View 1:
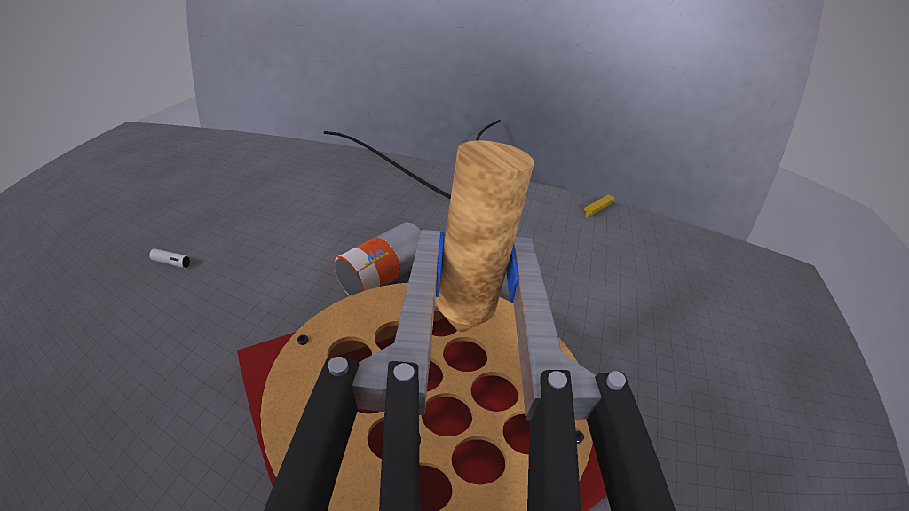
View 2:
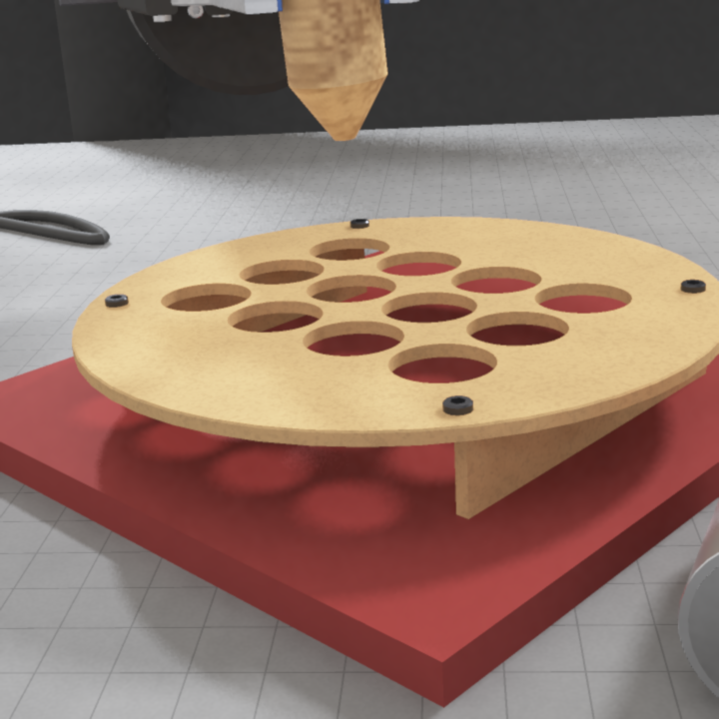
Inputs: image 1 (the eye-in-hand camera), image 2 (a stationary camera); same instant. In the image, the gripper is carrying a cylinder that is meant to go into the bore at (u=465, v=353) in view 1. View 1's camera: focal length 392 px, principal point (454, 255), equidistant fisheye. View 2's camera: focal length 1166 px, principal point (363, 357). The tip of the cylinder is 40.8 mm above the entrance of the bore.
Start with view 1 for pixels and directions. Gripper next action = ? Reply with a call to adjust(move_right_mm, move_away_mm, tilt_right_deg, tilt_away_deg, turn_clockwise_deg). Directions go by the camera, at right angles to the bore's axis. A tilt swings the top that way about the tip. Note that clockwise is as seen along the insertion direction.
adjust(3.4, 20.7, -3, 0, 0)
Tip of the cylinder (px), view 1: (461, 327)
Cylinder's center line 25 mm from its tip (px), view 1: (471, 279)
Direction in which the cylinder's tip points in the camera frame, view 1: [-0.13, 0.80, 0.59]
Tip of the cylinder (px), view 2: (345, 138)
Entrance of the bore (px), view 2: (353, 337)
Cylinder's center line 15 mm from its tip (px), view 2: (337, 71)
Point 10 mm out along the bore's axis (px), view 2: (350, 295)
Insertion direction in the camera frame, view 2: [0.06, 0.93, 0.36]
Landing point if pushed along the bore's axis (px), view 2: (355, 307)
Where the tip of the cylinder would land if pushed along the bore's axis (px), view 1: (454, 386)
